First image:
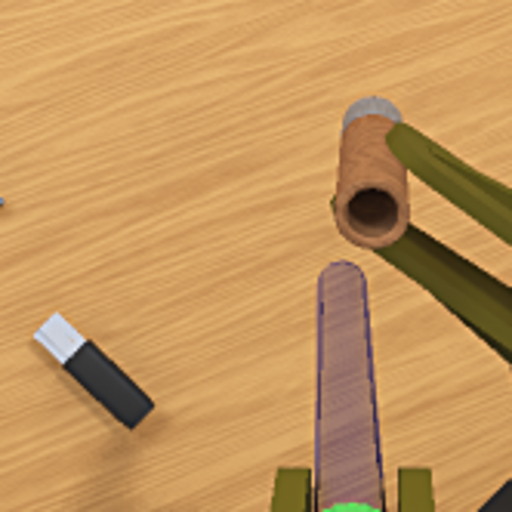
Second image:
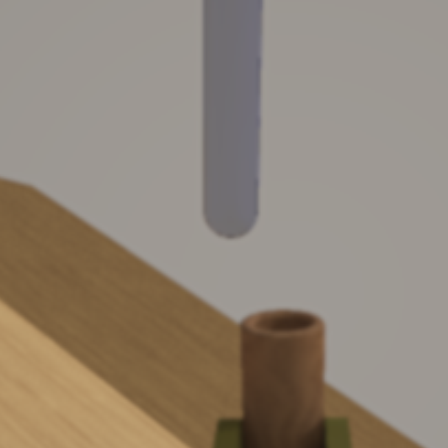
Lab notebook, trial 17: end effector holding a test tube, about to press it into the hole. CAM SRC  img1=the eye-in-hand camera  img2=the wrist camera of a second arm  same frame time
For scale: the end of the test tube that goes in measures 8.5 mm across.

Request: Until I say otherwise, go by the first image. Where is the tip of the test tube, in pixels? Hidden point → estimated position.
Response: (341, 276)
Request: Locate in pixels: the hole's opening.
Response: (372, 214)
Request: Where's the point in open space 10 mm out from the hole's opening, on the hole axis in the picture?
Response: (372, 235)
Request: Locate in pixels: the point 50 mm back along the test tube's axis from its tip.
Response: (347, 423)
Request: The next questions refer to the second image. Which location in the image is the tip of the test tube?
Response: (230, 237)
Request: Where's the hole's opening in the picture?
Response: (282, 321)
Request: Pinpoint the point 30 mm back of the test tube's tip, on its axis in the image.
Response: (232, 36)
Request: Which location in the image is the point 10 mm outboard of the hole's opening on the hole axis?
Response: (281, 260)
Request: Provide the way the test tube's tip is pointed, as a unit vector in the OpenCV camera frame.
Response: [-0.03, 0.95, 0.30]
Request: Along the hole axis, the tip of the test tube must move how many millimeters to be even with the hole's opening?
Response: 13.7 mm
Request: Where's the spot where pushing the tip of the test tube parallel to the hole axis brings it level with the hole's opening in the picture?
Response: (232, 320)
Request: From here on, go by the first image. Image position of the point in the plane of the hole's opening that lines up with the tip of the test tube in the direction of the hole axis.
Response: (343, 245)
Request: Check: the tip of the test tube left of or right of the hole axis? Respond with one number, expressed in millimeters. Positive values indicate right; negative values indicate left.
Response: -5.0
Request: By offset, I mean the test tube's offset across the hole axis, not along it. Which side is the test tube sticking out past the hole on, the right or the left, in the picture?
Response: left
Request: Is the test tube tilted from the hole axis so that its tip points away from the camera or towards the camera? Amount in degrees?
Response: Away, 1°
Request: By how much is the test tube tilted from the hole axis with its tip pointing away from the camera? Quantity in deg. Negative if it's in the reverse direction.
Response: 1
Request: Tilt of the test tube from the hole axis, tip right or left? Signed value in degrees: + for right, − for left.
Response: -2
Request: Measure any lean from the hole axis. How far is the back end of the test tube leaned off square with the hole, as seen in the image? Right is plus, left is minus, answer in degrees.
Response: 2°
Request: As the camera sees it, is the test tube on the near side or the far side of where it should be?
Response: the far side
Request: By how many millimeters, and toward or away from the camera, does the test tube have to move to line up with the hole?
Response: 6.2 mm toward the camera.
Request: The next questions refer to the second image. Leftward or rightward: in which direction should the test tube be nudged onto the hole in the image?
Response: Rightward
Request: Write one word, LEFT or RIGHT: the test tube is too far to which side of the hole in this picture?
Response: LEFT
